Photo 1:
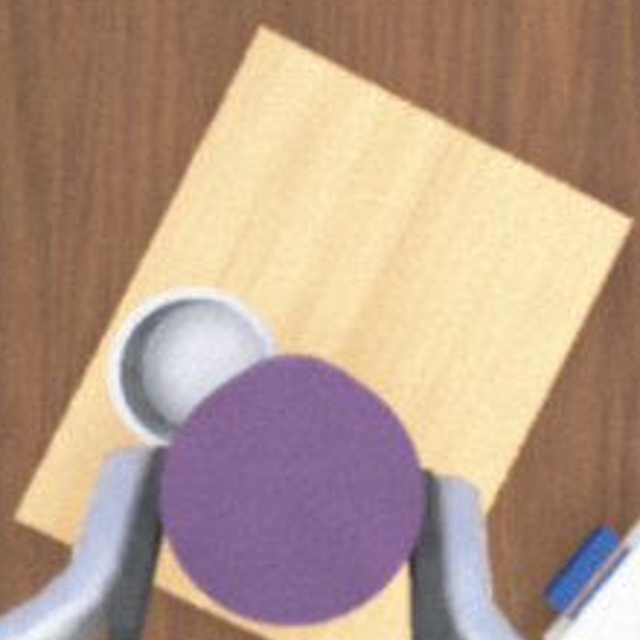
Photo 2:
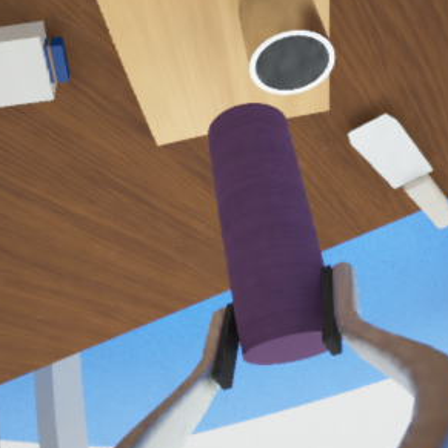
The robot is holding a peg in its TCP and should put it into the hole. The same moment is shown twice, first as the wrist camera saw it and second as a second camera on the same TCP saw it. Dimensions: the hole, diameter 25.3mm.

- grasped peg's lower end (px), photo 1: [293, 435]
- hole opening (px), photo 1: [194, 372]
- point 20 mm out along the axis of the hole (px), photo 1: [183, 376]
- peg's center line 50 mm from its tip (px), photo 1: [293, 474]
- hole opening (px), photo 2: [292, 64]
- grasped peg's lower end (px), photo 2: [247, 131]
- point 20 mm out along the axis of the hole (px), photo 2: [305, 106]
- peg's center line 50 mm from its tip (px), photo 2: [278, 282]
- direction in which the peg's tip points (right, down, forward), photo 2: [-0.22, -0.88, 0.43]
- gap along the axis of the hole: 26 mm
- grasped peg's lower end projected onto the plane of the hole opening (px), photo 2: [236, 74]
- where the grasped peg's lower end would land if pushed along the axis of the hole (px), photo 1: [293, 422]
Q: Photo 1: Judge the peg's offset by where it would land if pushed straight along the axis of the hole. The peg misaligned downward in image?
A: Yes
